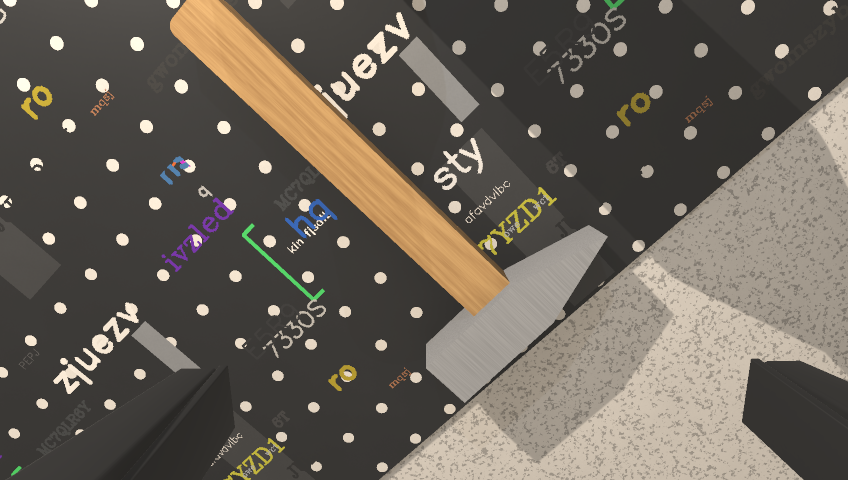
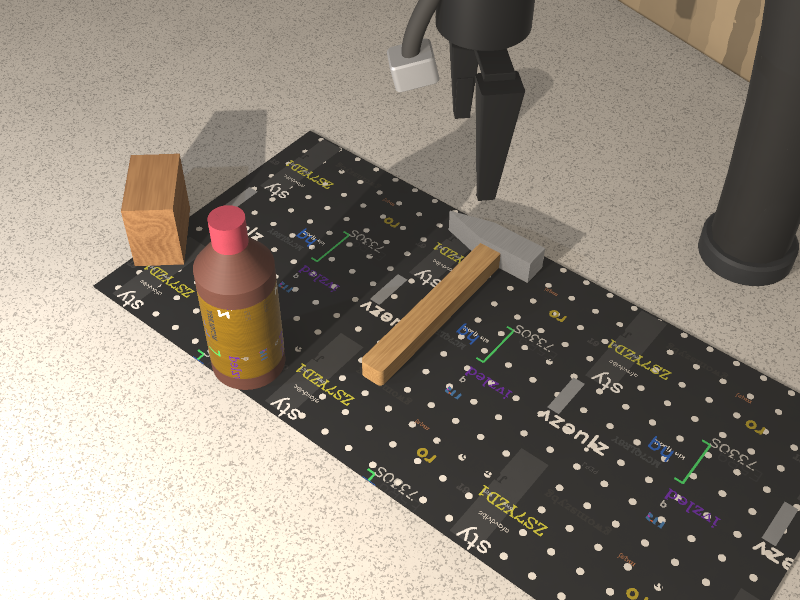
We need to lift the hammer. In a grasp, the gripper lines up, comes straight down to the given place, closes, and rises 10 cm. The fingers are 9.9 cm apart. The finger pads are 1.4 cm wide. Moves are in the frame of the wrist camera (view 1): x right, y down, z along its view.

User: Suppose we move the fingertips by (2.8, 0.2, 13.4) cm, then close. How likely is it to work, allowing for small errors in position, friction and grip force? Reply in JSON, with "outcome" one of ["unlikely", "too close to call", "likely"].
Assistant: {"outcome": "too close to call"}
